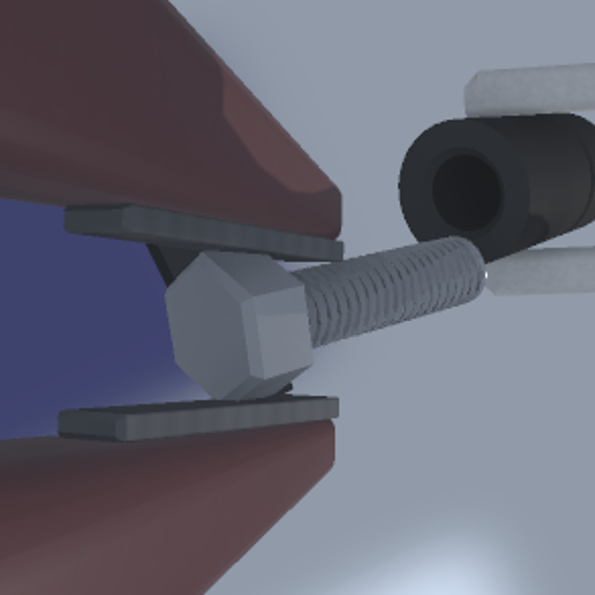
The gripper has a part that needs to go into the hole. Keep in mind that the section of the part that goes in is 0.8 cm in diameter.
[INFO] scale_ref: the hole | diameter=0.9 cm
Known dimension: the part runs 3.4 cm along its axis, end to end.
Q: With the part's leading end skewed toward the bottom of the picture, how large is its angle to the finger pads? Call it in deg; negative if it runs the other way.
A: -14

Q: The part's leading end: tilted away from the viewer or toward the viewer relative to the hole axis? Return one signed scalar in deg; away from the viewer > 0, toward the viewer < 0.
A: -13

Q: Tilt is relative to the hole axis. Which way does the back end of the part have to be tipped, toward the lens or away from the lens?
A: Toward the lens

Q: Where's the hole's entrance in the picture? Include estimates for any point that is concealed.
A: [462, 194]

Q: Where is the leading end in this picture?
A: [461, 269]

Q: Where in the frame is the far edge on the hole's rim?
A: [430, 204]

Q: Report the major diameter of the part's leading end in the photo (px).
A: 66 px

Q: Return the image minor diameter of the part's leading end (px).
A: 48 px

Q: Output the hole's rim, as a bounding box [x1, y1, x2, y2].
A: [428, 155, 497, 232]

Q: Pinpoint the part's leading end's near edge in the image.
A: [485, 262]

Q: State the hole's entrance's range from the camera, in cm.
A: 11.3 cm

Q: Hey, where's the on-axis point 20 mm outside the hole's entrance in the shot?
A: [368, 215]

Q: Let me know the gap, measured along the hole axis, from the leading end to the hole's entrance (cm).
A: 0.26 cm

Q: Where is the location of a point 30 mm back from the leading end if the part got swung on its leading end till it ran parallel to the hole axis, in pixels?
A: [303, 328]

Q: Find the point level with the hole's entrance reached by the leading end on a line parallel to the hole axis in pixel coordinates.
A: [471, 265]

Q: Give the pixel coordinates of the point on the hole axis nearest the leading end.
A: [451, 196]

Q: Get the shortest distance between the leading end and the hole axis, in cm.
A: 0.84 cm
